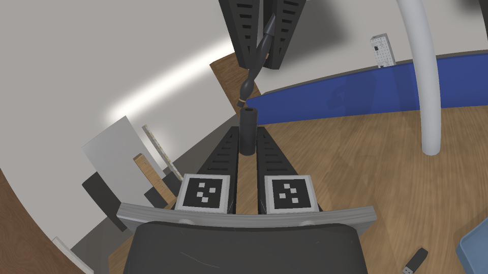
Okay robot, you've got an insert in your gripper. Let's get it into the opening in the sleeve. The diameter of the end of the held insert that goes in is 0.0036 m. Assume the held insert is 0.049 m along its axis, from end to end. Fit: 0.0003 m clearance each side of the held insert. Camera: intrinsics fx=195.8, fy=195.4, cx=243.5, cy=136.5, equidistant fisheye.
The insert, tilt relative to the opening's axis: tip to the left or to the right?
left
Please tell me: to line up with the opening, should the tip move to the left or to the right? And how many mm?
right, 4.4 mm
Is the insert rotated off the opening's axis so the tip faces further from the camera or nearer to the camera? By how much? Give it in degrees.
further, 2.5°
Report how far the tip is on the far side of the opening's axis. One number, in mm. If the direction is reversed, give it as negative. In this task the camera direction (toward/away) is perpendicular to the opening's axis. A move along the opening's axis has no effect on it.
3.1
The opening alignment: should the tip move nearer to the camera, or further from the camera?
nearer
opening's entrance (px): (248, 109)
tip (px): (240, 106)
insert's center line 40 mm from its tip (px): (271, 28)
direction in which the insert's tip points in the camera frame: [-0.35, 0.81, 0.46]
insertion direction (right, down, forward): [-0.03, 0.89, 0.45]
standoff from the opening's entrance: 0.7 mm
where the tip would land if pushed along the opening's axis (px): (240, 107)
